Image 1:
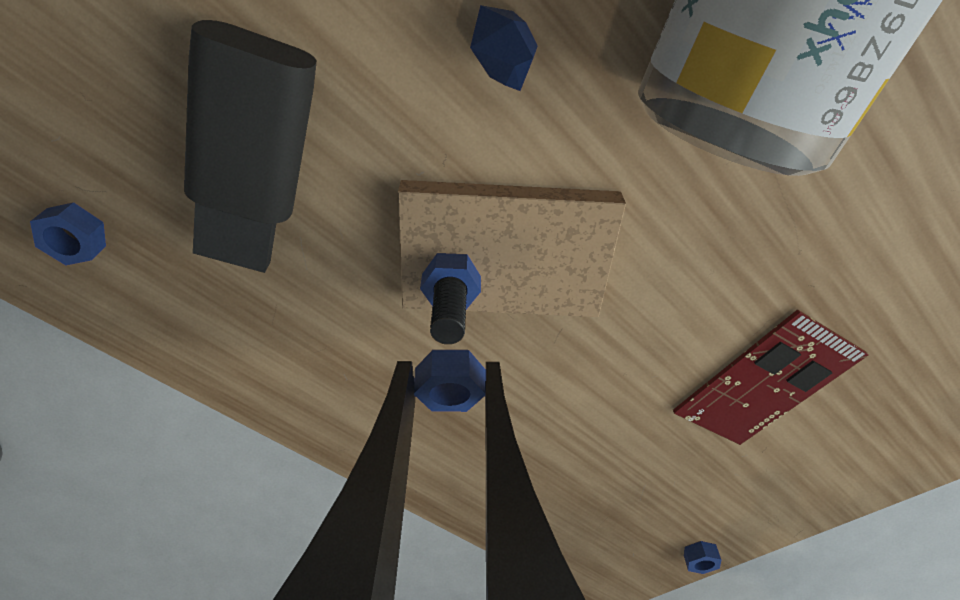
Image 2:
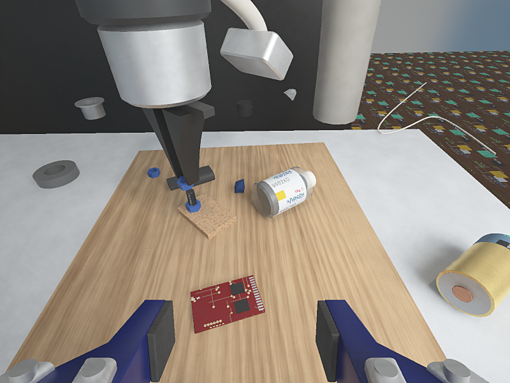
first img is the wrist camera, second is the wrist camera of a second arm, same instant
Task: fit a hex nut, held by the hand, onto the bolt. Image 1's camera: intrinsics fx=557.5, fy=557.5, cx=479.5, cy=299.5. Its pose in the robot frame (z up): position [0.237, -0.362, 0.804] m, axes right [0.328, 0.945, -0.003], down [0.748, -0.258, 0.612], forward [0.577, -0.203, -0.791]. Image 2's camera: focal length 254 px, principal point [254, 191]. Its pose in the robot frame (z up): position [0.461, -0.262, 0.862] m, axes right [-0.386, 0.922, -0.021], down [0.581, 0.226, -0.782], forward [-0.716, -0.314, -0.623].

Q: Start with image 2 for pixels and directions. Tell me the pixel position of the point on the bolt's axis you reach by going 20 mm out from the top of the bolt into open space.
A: [186, 173]
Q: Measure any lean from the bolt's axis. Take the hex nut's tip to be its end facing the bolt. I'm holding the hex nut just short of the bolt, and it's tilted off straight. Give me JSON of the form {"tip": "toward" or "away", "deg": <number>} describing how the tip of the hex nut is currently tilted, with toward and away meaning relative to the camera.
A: {"tip": "away", "deg": 6}
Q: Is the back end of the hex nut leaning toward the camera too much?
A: Yes
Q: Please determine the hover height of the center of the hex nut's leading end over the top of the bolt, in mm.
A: 8.4
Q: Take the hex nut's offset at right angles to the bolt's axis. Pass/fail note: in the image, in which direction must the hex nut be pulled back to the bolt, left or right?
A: Right
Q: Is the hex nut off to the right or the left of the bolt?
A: It's off to the left.
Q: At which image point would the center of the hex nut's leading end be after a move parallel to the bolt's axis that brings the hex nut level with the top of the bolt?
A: [188, 192]
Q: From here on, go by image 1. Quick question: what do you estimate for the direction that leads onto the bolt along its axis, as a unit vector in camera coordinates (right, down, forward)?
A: [0.00, -0.61, 0.79]
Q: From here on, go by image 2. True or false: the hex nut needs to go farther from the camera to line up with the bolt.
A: True
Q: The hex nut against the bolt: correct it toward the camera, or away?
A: away
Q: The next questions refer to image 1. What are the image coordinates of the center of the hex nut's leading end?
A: [450, 367]
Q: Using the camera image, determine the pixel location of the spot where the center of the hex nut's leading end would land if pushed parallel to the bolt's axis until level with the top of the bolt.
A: [451, 340]
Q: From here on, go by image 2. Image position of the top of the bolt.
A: [189, 190]
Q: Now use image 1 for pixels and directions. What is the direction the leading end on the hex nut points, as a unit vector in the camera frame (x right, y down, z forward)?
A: [-0.03, -0.73, 0.68]
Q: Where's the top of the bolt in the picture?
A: [447, 332]
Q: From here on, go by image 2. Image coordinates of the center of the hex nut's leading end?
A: [186, 185]
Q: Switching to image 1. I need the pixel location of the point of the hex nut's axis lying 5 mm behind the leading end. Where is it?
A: [450, 387]
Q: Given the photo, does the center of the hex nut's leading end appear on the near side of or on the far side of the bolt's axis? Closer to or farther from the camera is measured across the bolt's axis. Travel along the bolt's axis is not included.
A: far side
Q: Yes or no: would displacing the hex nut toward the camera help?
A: Yes
